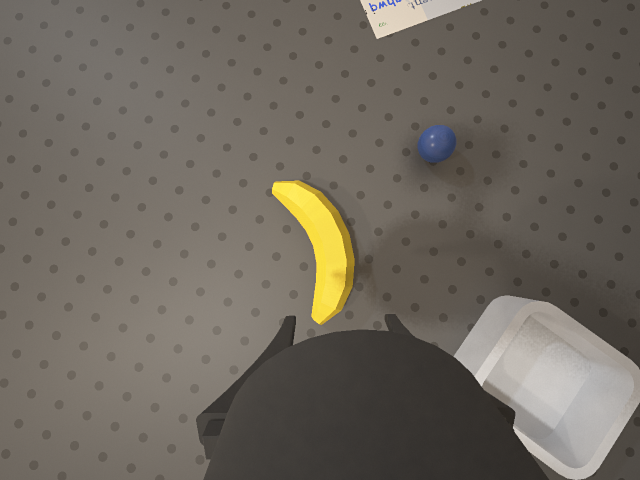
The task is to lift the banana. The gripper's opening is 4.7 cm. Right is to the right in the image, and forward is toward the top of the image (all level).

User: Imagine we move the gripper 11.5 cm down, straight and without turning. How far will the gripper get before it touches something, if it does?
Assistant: About 9.5 cm
